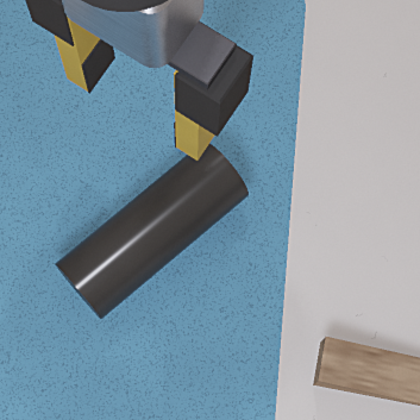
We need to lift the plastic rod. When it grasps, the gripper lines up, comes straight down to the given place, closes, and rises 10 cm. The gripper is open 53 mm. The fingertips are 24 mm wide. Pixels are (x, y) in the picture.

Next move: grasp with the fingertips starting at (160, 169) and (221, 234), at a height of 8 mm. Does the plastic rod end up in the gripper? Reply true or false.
true
